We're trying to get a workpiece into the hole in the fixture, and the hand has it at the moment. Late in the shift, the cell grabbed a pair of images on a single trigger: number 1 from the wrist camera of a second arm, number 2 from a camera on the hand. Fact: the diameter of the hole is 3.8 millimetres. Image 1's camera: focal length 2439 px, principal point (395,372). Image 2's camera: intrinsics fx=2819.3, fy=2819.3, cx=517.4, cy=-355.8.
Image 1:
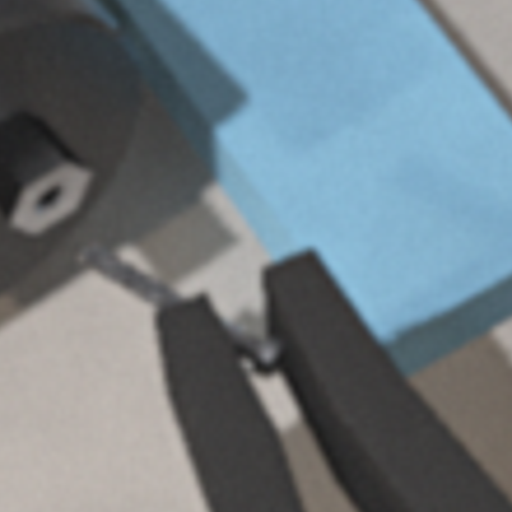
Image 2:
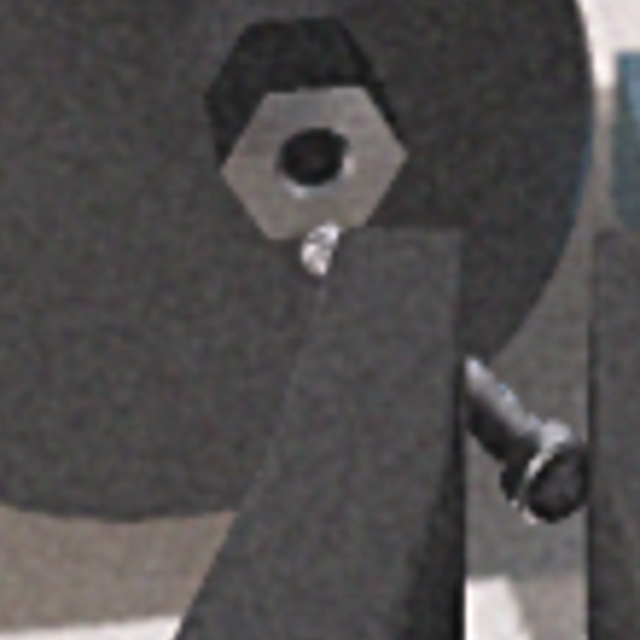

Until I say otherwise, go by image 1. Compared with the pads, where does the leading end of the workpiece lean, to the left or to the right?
Left
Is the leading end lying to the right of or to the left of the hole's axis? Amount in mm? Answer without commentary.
0.8 mm left
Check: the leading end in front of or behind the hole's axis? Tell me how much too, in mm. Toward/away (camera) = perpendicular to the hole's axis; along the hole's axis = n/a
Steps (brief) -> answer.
Image 1: leading end at (88,253), hole at (51,198)
Image 2: leading end at (323,247), hole at (314,163)
Let g be the gap along the axis, d the offset away from image 1's camera, and s the offset to the right in image 1
s ≈ -0.8 mm
In image 1 it looks 7.4 mm out along the axis: 0.88 g + 0.48 d = 7.4
In image 2 it looks 4.6 mm out along the axis: 0.5 g + 0.86 d - 0.01 s = 4.6
Solving: g = 8.0 mm, d = 0.7 mm
Final answer: 0.7 mm behind
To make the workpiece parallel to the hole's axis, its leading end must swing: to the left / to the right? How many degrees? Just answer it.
18° right
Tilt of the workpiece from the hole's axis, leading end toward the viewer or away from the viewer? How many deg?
5° toward
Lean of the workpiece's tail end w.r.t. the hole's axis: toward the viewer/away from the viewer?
Away
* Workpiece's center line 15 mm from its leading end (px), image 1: (196,317)
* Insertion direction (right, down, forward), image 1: [-0.62, -0.70, 0.35]
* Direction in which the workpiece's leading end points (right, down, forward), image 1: [-0.84, -0.49, 0.24]
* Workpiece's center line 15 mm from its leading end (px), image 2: (453,377)
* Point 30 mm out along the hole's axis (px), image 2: (399,461)
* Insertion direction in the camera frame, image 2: [-0.21, -0.32, 0.92]
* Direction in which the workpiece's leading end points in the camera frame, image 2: [-0.51, -0.28, 0.81]
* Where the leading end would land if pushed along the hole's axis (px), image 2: (304,177)
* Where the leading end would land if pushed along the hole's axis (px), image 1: (47,205)
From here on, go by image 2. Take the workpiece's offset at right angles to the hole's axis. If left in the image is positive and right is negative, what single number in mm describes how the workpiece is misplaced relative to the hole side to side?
+0.8 mm
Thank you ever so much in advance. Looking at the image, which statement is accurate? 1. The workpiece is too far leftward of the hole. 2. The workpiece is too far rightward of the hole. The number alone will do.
1
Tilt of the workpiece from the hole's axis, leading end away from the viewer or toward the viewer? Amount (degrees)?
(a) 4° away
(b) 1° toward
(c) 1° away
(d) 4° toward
d
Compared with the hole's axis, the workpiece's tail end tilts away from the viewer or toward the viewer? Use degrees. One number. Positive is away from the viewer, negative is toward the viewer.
4
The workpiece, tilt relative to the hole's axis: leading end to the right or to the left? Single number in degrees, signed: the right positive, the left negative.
-18
